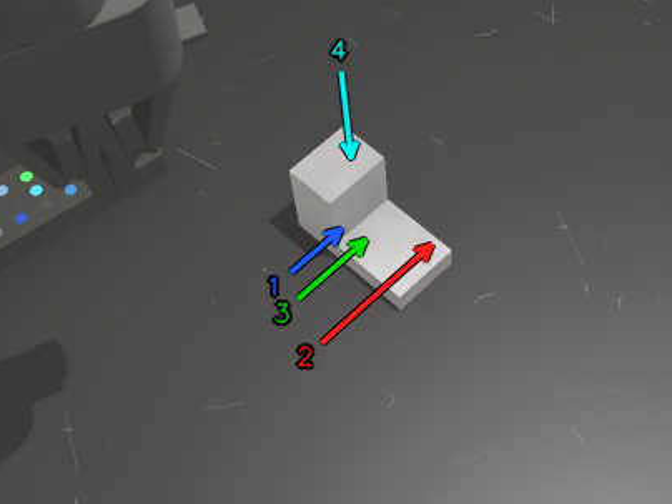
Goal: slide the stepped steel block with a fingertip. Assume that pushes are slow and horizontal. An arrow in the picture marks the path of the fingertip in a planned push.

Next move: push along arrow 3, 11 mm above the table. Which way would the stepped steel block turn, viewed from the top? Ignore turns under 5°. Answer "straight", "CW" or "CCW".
CCW
